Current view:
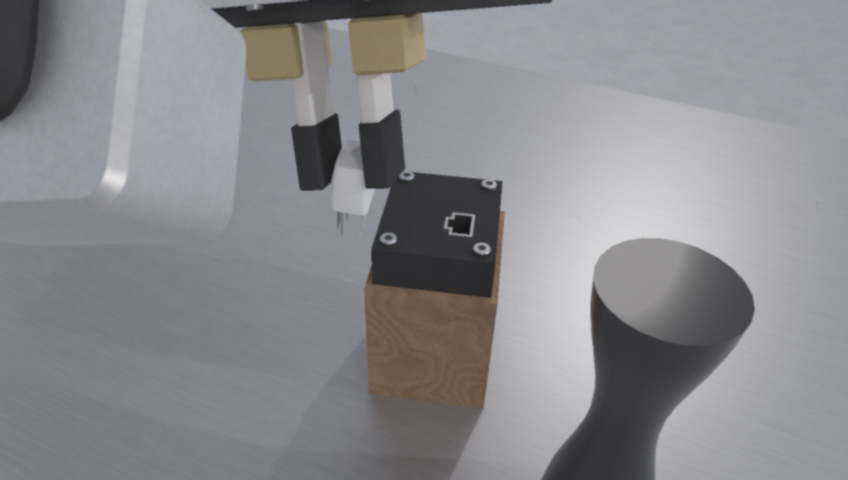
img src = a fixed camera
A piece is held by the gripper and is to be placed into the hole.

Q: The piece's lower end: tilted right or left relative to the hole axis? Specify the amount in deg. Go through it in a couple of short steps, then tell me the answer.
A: Lower end at (353, 229)
30 mm back along its center line: (355, 161)
If it were straight, that would be at (349, 157)
The difference has a component of 5.6 px right
At about 3.06 px/mm, that's 5.6 / 3.06 = 1.8 mm
Its upper end leans asin(1.8 / 30) = 3° that way, so its lower end points left
Answer: 3 degrees left

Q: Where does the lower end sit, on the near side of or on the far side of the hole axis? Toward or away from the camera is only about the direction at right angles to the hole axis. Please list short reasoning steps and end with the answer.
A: Lower end at (353, 229), hole at (462, 224)
Gap along the axis ≈ 8.2 mm
Pushed straight in, it lands at (354, 246)
Its miss has a component of 23.8 px to the near side
Scale that way ≈ 1.68 px/mm
Offset = 23.8 / 1.68 = 14.2 mm
Answer: Near side

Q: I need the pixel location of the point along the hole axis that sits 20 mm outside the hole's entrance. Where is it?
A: (465, 181)

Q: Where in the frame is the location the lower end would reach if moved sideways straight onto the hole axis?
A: (463, 207)

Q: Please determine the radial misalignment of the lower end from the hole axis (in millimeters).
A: 42.5
